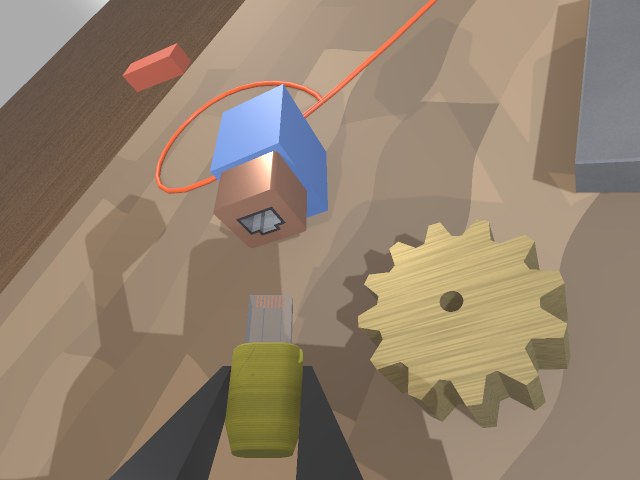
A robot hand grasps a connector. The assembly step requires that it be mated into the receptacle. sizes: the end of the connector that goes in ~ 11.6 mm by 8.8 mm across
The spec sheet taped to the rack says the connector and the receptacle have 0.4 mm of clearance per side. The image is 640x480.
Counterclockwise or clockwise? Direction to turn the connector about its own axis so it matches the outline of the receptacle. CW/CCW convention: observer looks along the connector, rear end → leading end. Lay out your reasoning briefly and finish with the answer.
Across its leading end, its midline runs from (251, 300) to (292, 300)
Matched to the receptacle, that would run from (254, 304) to (289, 295)
So it's rolled about 27° clockwise
Answer: Counterclockwise
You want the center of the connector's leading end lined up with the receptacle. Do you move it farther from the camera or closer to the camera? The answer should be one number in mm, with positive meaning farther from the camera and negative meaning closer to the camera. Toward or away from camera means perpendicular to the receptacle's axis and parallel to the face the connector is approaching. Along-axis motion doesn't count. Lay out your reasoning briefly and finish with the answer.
Leading end at (271, 300), receptacle at (261, 221)
Gap along the axis ≈ 36.4 mm
Pushed straight in, it lands at (278, 204)
Its miss has a component of 18.3 px closer to the camera
Scale that way ≈ 1.93 px/mm
Offset = 18.3 / 1.93 = 9.5 mm
Answer: 9.5
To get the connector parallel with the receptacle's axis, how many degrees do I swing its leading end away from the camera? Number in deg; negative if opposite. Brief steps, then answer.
Leading end at (271, 300)
30 mm back along its center line: (264, 412)
If it were straight, that would be at (264, 411)
The difference has a component of 0.6 px farther from the camera
At about 1.25 px/mm, that's 0.6 / 1.25 = 0.5 mm
Its rear end leans asin(0.5 / 30) = 1° that way, so its leading end points closer to the camera
Answer: 1
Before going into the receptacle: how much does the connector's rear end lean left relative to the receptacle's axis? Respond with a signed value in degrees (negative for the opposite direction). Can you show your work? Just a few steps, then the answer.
Leading end at (271, 300)
30 mm back along its center line: (264, 412)
If it were straight, that would be at (264, 411)
The difference has a component of 0.9 px right
At about 4.24 px/mm, that's 0.9 / 4.24 = 0.2 mm
Its rear end leans asin(0.2 / 30) = 0° that way
Answer: 0
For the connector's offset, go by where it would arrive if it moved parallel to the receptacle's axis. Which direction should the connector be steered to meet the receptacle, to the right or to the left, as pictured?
It should be steered to the left.
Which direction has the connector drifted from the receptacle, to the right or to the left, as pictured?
It has drifted to the right.
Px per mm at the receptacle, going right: 2.9
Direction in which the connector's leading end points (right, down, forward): [-0.01, -0.79, 0.61]
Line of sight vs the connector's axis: 61 degrees
